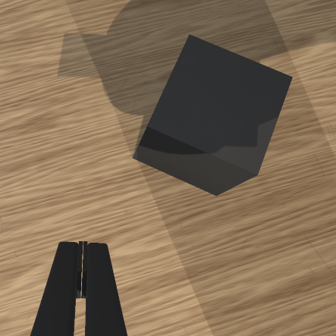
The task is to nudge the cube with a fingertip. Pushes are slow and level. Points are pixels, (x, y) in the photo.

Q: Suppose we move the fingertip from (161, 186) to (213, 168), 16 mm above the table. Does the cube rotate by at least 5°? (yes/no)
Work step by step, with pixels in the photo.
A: In the photo, it goes mostly right.
The center of mass is at (204, 121). Projected to the push's height, it's at (196, 130).
The push's line passes below the center of mass.
Pushing right, below the center of mass, turns it counterclockwise.
Answer: yes
